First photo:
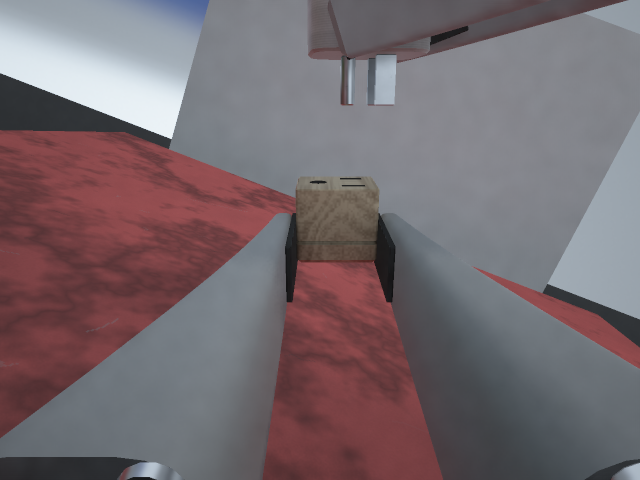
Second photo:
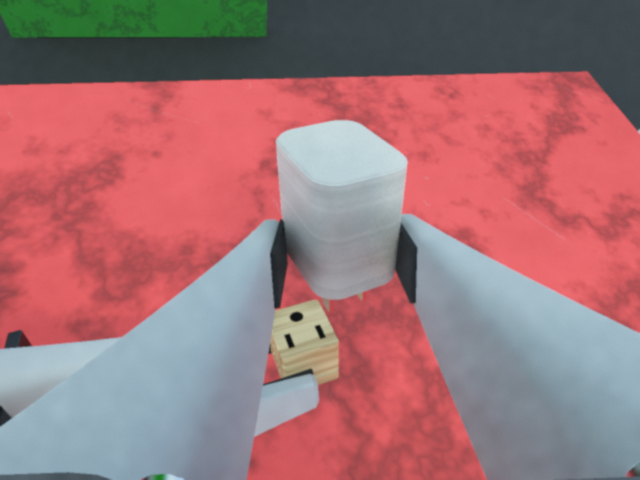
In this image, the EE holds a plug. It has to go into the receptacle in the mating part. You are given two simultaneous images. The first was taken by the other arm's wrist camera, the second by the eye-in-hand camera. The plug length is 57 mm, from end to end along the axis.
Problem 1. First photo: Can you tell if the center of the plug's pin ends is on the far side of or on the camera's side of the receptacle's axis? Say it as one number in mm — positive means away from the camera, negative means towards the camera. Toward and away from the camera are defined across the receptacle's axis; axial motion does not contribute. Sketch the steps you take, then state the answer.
The first photo: tip at [364, 105], receptacle at [336, 182]
The second photo: tip at [337, 292], receptacle at [300, 326]
Let g be the gap along the axis, d the offset away from the first photo's camera, and s the offset to the right in the first photo
s ≈ 8.8 mm
In the first photo it looks 25.5 mm out along the axis: 0.98 g + 0.18 d - 0.01 s = 25.5
In the second photo it looks 14.0 mm across the axis (right is positive): 0.98 d + 0.18 s = 14.0
Solving: g = 23.8 mm, d = 12.7 mm
Answer: 12.7
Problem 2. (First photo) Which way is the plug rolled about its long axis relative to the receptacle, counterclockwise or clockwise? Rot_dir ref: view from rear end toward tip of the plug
counterclockwise
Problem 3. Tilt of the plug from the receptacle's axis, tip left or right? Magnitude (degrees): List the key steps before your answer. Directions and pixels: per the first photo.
Tip at [364, 105]
10 mm back along its center line: [365, 73]
If it were straight, that would be at [365, 73]
The difference has a component of 0.0 px left
At about 3.06 px/mm, that's 0.0 / 3.06 = 0.0 mm
Its rear end leans asin(0.0 / 10) = 0° that way
Answer: 0°
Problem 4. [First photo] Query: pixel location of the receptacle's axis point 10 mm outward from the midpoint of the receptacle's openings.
[336, 151]
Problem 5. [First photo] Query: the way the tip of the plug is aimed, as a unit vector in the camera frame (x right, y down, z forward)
[0.00, 0.96, 0.29]
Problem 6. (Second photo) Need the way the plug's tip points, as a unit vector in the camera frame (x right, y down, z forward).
[0.02, 0.80, 0.60]
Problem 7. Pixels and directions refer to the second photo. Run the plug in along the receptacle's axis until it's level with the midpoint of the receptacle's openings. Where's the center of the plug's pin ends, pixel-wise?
[337, 335]
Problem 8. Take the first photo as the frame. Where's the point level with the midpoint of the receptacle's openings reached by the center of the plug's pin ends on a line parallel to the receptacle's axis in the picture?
[362, 175]
